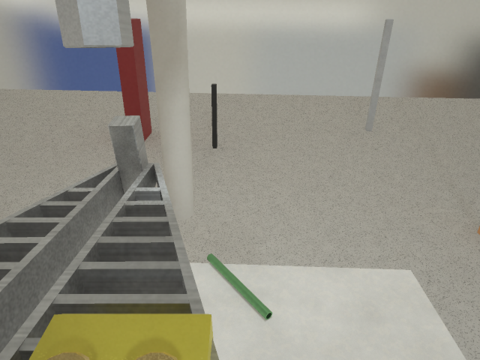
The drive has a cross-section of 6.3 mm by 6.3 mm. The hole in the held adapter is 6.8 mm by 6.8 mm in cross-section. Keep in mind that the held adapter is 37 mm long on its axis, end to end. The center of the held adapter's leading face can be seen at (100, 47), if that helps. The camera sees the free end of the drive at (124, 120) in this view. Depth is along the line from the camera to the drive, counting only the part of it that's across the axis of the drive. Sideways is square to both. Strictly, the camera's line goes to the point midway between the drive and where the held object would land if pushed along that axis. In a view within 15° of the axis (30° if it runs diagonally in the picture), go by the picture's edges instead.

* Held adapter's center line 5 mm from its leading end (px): (96, 19)
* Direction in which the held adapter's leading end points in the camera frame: [0.02, 0.94, 0.35]
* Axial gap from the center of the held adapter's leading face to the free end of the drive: 18.5 mm
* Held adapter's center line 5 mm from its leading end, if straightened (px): (94, 19)
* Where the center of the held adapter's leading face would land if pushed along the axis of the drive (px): (118, 133)
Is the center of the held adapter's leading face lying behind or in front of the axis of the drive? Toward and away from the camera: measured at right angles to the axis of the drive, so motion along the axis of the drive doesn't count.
In front
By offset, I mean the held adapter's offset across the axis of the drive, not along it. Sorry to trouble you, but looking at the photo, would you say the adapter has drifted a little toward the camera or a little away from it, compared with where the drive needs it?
toward
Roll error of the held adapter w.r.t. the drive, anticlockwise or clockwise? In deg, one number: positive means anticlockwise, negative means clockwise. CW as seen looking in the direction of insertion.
-3
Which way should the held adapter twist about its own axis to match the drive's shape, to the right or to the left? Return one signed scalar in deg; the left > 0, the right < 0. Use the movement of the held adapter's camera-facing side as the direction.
-3
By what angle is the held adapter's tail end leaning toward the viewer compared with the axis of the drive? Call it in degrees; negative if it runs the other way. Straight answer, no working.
-11
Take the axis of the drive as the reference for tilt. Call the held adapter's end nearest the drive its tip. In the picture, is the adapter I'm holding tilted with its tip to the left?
Yes
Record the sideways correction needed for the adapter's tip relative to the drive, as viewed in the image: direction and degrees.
Right, 4°
